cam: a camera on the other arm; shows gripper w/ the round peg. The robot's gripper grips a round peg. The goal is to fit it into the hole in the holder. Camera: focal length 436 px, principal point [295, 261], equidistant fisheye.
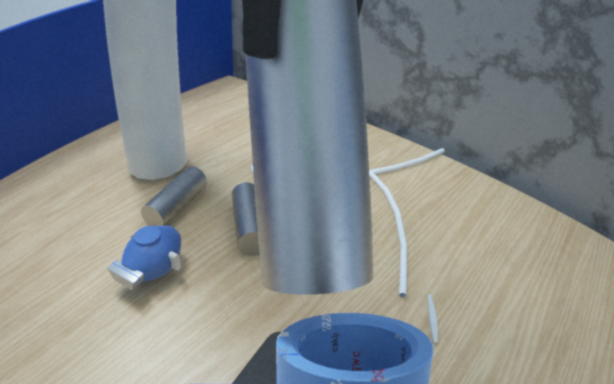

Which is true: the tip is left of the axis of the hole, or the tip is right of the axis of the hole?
Left

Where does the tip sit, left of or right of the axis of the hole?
Left

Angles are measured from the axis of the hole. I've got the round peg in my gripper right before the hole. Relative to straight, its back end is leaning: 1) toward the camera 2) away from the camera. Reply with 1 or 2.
2

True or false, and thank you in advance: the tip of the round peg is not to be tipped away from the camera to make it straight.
False

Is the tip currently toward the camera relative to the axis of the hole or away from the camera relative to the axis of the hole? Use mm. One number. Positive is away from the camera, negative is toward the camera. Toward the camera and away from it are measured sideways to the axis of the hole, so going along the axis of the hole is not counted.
6
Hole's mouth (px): [355, 340]
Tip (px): [317, 278]
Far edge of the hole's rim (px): [353, 319]
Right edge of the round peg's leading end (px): [373, 276]
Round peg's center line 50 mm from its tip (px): [306, 95]
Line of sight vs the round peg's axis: 76°

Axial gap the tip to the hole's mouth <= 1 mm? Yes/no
No
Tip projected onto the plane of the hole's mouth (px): [316, 330]
